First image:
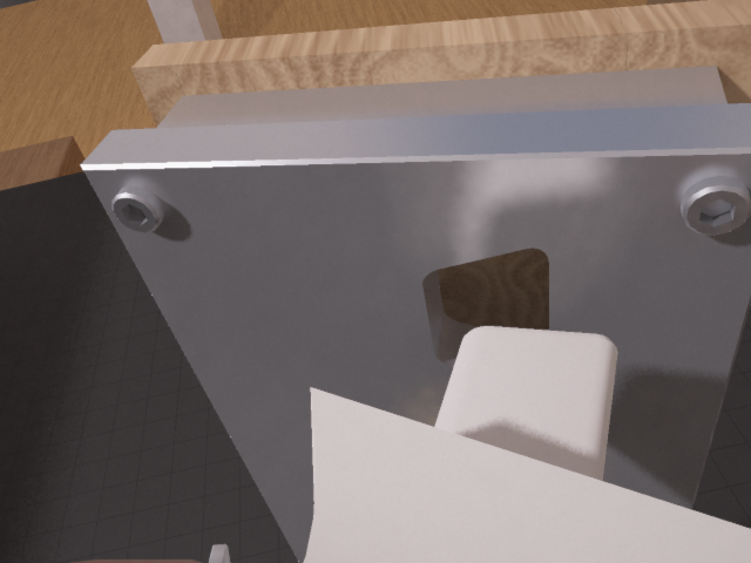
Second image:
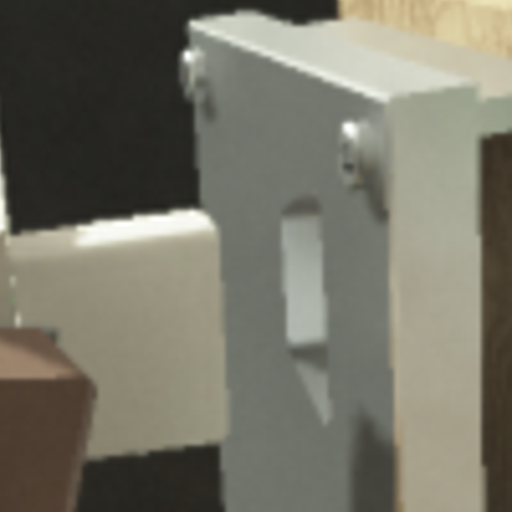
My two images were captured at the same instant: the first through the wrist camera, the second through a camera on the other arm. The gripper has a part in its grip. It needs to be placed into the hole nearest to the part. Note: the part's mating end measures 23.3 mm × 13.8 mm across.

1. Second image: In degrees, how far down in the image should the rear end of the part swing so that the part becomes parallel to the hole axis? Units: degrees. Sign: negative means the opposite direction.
2

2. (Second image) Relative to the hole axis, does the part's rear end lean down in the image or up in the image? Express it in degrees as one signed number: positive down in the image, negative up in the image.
-2

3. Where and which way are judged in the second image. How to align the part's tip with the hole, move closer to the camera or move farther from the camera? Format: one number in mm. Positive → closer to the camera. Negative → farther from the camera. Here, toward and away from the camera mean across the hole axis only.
-4.8

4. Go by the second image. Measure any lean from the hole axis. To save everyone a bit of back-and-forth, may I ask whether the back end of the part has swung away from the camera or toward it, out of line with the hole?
Away

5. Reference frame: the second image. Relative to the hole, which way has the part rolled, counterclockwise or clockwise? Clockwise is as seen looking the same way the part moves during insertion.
Clockwise
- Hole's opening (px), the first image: [487, 323]
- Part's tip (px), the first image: [520, 386]
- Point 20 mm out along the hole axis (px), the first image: [467, 474]
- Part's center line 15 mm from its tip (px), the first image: [490, 518]
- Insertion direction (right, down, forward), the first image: [0.21, -0.69, 0.69]
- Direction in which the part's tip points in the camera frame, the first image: [0.32, -0.69, 0.65]
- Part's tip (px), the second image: [214, 309]
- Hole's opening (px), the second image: [304, 297]
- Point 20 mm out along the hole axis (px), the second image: [109, 329]
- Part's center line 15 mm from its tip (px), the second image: [62, 329]
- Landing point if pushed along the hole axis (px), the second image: [316, 293]
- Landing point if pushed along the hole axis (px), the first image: [526, 315]
